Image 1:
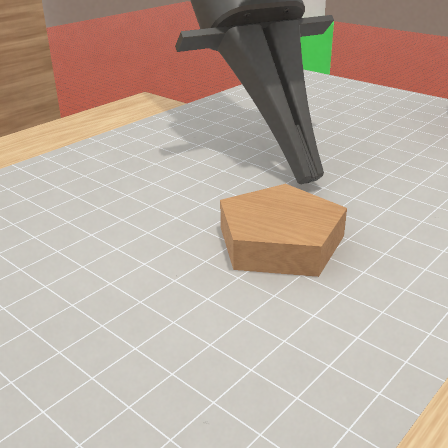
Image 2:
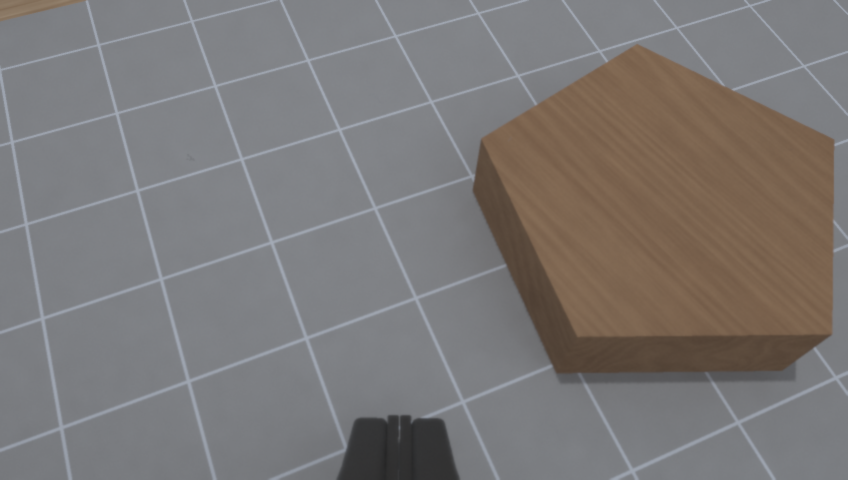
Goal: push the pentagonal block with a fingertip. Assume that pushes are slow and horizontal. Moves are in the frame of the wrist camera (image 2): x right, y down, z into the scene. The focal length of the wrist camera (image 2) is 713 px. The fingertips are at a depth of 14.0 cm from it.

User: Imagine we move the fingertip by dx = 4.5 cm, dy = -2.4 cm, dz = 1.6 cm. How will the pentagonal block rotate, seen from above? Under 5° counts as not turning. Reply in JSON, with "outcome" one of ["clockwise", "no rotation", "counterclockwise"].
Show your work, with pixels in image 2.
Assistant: The push goes from [399, 445] to [608, 314].
In image 2, it goes mostly right.
The center of mass is at [655, 212]. Projected to the push's height, it's at [653, 217].
The push's line passes below the center of mass.
Pushing right, below the center of mass, turns it counterclockwise.
Answer: {"outcome": "counterclockwise"}
